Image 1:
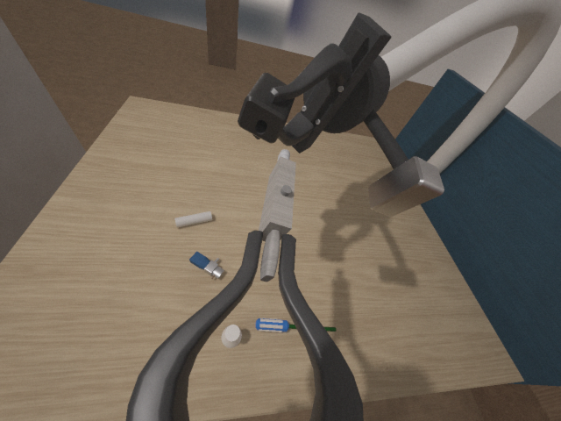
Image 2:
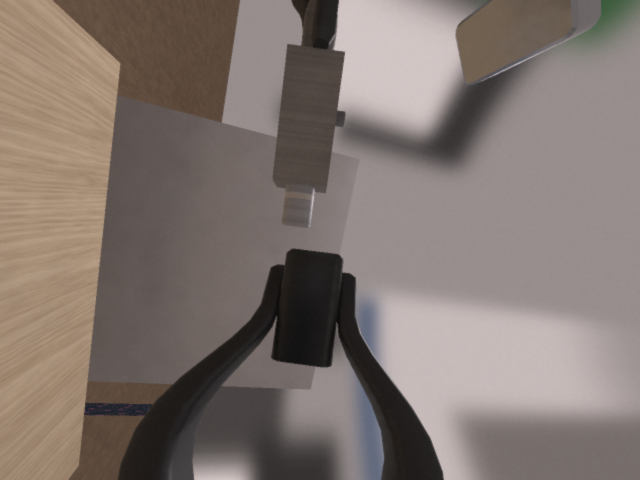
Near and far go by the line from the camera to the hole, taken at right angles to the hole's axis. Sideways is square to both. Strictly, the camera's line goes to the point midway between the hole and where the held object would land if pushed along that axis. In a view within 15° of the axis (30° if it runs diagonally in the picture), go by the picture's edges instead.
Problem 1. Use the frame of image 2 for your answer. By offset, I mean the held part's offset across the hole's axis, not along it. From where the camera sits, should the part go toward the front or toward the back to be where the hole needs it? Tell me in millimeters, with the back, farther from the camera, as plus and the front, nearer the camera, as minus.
+20 mm
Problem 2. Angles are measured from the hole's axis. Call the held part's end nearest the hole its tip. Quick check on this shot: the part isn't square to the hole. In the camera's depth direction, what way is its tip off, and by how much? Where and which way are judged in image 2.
Away from the camera, 6.4°
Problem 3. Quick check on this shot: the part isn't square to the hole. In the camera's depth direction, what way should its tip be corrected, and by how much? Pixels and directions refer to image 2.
Toward the camera, 6.4°
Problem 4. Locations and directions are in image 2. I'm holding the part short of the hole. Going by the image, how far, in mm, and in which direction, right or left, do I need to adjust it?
7 mm, right
